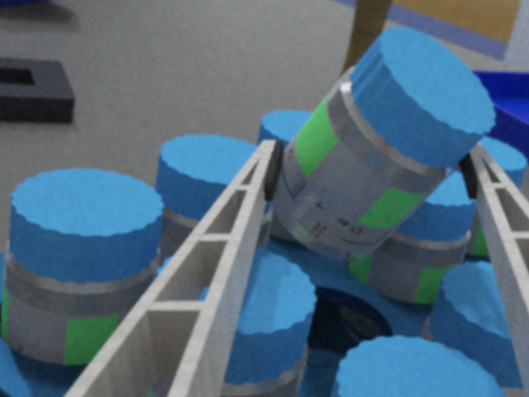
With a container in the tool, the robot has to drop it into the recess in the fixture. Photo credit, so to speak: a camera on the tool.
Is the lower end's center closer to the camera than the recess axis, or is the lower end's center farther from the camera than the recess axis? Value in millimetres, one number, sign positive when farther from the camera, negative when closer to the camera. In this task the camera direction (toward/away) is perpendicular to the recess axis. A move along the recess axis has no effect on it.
5.6
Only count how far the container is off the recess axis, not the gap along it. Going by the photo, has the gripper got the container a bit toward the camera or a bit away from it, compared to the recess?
A bit away from the camera, 5.6 mm.
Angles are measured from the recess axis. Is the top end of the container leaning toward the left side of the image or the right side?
Right side
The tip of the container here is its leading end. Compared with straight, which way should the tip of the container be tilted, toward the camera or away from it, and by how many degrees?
Toward the camera, 16°
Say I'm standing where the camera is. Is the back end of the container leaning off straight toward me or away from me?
Toward
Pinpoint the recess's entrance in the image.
(326, 324)
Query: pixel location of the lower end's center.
(321, 209)
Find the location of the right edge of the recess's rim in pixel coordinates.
(393, 340)
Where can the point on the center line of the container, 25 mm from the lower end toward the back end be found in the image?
(375, 149)
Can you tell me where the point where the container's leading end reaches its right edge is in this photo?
(369, 237)
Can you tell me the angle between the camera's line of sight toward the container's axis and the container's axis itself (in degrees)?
52
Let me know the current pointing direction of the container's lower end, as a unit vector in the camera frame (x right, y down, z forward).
[-0.56, 0.62, 0.55]
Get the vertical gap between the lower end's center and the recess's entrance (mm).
30.9
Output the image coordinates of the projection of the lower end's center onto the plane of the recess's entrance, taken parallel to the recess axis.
(299, 307)
